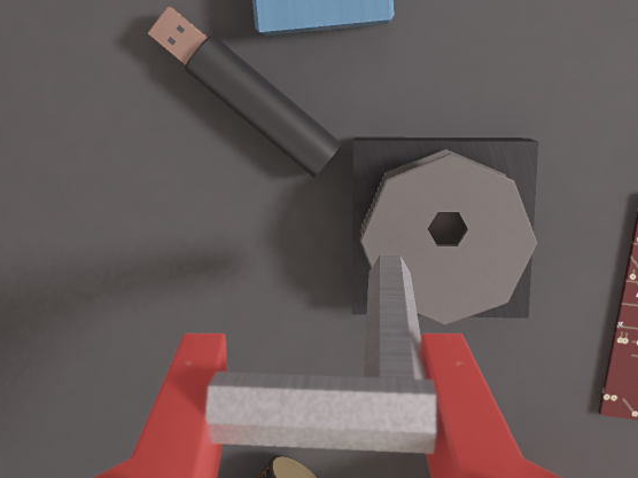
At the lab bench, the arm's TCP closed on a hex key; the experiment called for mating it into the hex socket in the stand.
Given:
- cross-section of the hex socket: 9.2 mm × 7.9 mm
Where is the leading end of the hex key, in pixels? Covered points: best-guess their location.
[389, 272]

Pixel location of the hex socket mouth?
[447, 229]

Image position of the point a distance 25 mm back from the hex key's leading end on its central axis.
[391, 310]

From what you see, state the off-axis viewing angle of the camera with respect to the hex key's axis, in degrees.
15

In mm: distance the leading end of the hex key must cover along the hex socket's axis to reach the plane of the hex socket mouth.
Hard to tell from nearly end-on: probably 0 to 17 mm. A look from the side would settle it.

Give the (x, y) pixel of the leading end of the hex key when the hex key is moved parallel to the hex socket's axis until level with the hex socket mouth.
[387, 256]

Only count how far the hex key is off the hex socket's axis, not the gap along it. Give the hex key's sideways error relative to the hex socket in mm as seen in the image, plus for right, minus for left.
-13 mm

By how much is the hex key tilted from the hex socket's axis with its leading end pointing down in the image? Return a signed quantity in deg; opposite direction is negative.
0

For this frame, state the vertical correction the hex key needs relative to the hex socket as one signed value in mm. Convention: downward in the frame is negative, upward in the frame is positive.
+6 mm

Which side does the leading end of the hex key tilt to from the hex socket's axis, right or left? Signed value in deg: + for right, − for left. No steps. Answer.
1
